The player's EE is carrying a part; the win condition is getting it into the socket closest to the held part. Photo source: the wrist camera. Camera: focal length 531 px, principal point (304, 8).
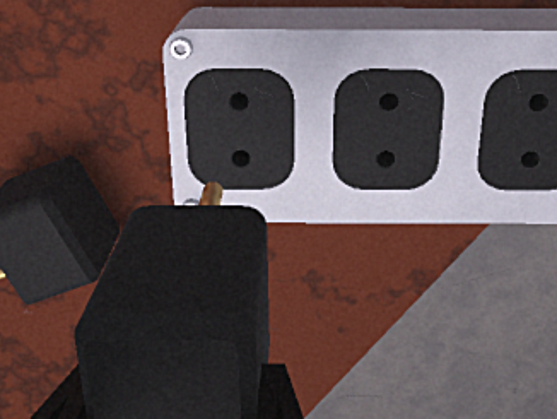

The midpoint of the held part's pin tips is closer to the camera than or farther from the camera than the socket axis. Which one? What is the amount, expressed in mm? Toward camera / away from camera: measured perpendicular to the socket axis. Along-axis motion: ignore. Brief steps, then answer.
Leading end at (215, 225), socket at (240, 131)
Gap along the axis ≈ 41.1 mm
Pushed straight in, it lands at (237, 132)
Its miss has a component of 2.3 px farther from the camera
Scale that way ≈ 2.99 px/mm
Offset = 2.3 / 2.99 = 0.8 mm
So: farther, 0.8 mm
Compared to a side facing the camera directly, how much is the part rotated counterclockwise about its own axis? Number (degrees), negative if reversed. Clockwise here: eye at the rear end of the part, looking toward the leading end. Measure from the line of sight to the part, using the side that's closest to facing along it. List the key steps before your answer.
Across its leading end, its midline runs from (206, 225) to (224, 225)
Square to the camera, that would run from (206, 223) to (224, 227)
So it's rolled about 14° counterclockwise
So: +14
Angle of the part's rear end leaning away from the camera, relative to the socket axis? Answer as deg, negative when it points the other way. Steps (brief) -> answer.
Leading end at (215, 225)
30 mm back along its center line: (187, 345)
If it were straight, that would be at (187, 345)
The difference has a component of 0.0 px closer to the camera
At about 4.58 px/mm, that's 0.0 / 4.58 = 0.0 mm
Its rear end leans asin(0.0 / 30) = 0° that way
So: 0
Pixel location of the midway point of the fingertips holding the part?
(182, 373)
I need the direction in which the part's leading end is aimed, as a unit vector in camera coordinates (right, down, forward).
[0.00, -0.28, 0.96]
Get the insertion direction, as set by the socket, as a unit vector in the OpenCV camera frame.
[0.00, -0.28, 0.96]
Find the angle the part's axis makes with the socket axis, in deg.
0°
